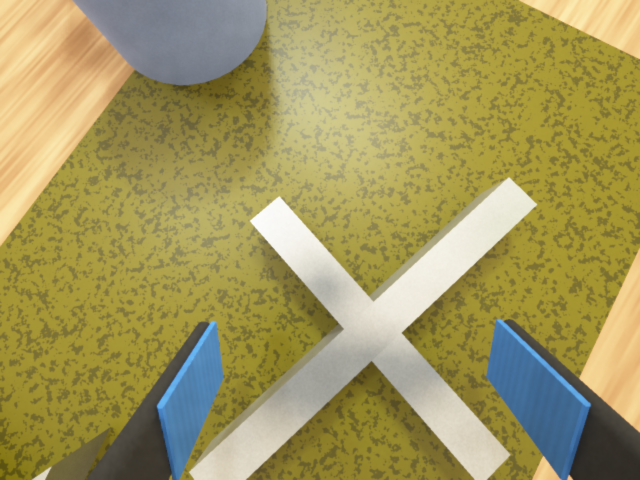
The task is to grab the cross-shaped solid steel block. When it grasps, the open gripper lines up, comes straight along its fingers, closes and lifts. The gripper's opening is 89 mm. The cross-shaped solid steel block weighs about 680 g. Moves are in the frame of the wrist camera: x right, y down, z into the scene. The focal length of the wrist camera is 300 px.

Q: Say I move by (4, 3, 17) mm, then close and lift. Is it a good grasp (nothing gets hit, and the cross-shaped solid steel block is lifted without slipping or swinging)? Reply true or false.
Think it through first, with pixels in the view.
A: Open fingertips: (244, 342) and (476, 340)
Their height above the table: 16 mm
Way in: clear.
The fingers overlap it by 11 mm from their tips.
They meet a corner or a slope.
That's too steep for friction to hold.
Answer: false
